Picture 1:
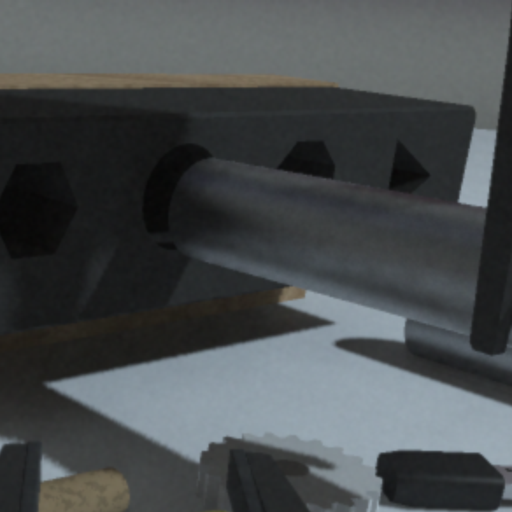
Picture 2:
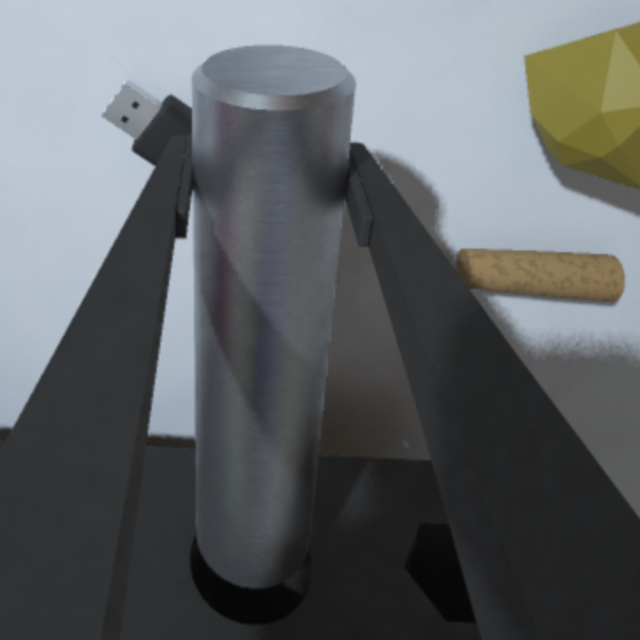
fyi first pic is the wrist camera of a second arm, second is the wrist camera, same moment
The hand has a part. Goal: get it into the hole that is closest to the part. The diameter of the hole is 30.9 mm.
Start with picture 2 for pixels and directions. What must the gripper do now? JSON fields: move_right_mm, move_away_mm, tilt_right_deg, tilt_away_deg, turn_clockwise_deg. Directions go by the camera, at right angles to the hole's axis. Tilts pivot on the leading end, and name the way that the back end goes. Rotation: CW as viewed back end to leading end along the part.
{"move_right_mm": 0.0, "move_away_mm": -1.5, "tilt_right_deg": 1, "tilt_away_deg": 1, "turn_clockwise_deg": 0}
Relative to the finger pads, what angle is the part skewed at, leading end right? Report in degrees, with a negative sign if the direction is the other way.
1
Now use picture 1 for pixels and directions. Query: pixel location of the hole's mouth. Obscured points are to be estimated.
(182, 197)
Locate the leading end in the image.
(200, 208)
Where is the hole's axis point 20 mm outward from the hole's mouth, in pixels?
(232, 211)
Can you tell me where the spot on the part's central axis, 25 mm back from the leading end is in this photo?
(267, 223)
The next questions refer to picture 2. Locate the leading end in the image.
(252, 533)
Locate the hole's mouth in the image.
(250, 559)
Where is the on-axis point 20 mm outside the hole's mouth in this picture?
(254, 504)
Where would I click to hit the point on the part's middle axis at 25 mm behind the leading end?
(255, 464)
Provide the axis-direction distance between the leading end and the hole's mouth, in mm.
8
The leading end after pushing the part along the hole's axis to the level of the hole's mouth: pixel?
(251, 553)
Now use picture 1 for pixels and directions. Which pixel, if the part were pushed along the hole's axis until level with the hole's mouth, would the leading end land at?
(181, 202)
